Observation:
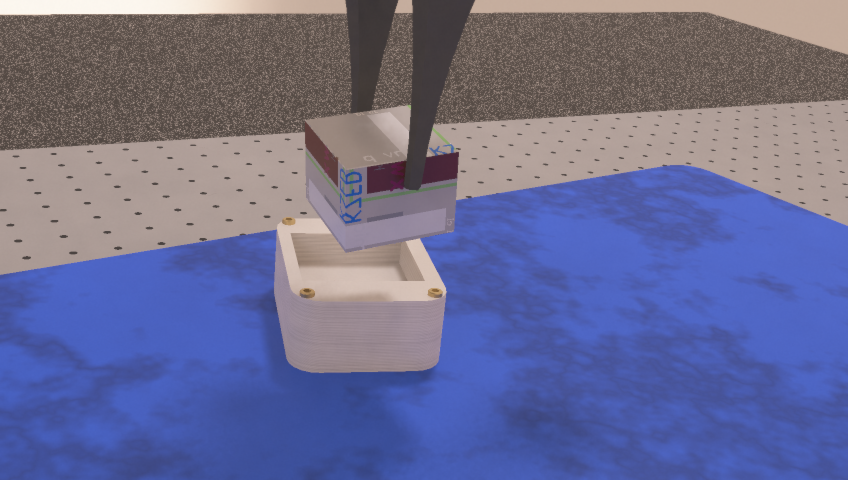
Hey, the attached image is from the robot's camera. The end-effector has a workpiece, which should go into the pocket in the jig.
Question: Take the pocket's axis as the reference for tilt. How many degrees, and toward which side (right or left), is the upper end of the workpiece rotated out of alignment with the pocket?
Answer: 3° to the left
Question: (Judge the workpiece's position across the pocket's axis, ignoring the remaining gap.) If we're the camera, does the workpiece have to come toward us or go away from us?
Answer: away from us
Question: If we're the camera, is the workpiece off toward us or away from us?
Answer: toward us
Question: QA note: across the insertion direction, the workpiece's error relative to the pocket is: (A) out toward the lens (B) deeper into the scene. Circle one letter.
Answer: A
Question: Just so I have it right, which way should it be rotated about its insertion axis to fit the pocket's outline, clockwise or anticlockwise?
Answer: Clockwise
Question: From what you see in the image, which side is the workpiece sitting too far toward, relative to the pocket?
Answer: The right
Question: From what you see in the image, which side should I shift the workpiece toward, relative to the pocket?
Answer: The left
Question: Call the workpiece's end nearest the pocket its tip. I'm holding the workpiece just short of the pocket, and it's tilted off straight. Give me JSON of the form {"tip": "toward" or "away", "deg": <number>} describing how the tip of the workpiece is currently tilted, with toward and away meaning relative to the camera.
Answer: {"tip": "away", "deg": 9}
